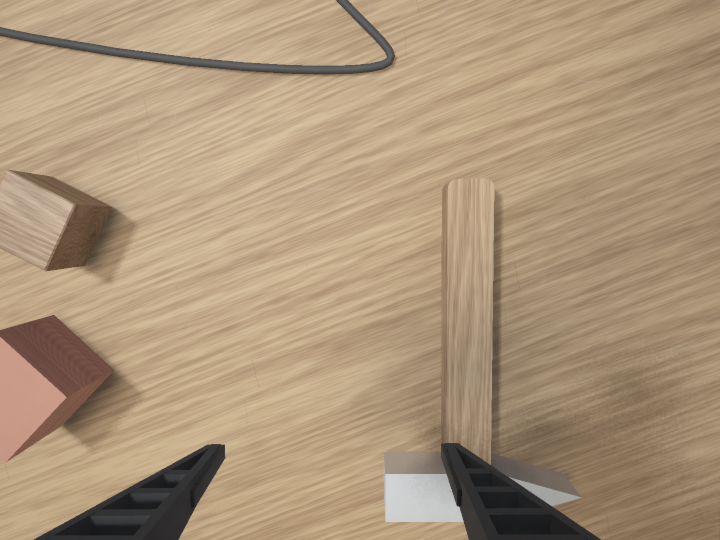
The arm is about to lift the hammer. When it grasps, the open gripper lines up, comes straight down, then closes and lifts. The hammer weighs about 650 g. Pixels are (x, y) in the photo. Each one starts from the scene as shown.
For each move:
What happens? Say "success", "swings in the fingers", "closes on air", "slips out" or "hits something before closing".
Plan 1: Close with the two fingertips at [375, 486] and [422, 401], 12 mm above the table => slips out
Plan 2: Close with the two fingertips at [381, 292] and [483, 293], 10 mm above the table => hits something before closing
